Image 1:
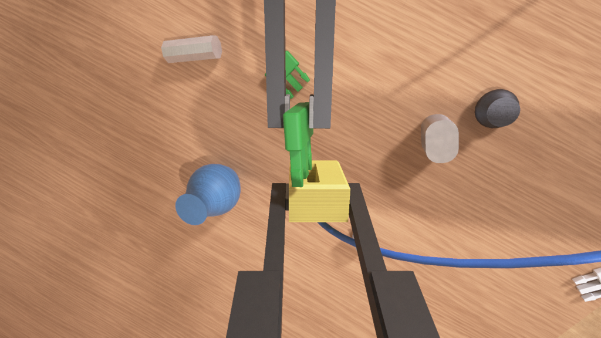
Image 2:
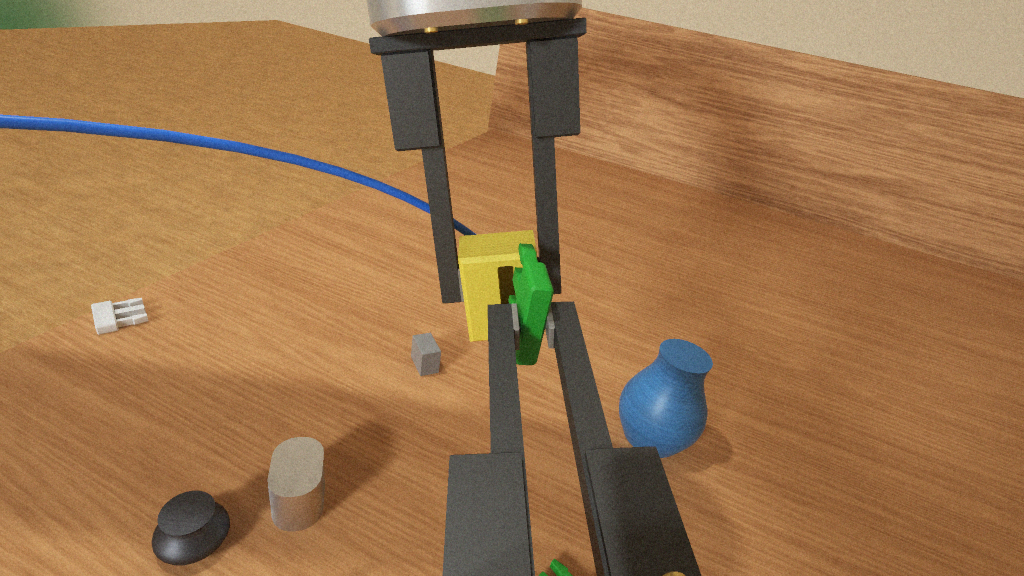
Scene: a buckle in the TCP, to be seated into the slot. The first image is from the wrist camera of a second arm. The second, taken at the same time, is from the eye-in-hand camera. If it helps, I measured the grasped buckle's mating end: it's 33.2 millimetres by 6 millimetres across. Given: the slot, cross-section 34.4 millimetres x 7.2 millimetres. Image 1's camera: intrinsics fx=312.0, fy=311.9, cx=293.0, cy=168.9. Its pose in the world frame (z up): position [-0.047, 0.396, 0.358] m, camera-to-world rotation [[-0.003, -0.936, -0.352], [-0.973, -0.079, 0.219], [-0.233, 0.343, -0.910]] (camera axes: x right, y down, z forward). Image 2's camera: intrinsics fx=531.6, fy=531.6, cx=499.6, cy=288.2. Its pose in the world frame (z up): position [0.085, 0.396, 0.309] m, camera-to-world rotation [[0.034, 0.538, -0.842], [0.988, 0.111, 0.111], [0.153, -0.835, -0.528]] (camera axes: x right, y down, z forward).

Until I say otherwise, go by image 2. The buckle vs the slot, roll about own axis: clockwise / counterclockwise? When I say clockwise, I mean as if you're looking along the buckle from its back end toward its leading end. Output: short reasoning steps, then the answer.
Across its leading end, its midline runs from [513, 273] to [526, 274]
Matched to the slot, that would run from [513, 274] to [527, 272]
So it's rolled about 13° clockwise
Final answer: Clockwise

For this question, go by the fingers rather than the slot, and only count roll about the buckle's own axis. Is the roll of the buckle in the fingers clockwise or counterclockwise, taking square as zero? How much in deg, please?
10° clockwise

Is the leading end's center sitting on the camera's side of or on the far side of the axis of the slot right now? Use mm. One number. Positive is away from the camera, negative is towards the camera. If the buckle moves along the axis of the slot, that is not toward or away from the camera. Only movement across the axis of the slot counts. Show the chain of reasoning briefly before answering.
Image 2: leading end at [520, 273], slot at [508, 298]
Image 1: leading end at [302, 177], slot at [312, 172]
Let g be the gap along the axis, d the offset away from image 2's camera, and s the offset to the right in image 2
s ≈ 6.6 mm
In image 2 it looks -10.4 mm out along the axis: 0.56 g + 0.83 d - 0.02 s = -10.4
In image 1 it looks -3.0 mm out along the axis: 0.94 g + 0.35 d - 0.03 s = -3.0
Solving: g = 2.2 mm, d = -13.8 mm
Final answer: -13.8
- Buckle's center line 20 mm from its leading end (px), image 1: [300, 143]
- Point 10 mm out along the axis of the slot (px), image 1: [312, 156]
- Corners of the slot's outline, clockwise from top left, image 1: [305, 163], [315, 163], [319, 182], [307, 182]
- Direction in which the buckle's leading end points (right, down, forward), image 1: [0.06, 0.94, 0.34]
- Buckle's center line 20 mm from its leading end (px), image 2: [526, 298]
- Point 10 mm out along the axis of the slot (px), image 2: [509, 310]
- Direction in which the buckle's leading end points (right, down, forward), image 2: [-0.09, -0.54, 0.83]
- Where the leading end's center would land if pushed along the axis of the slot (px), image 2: [519, 271]
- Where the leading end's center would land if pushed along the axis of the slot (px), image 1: [302, 180]
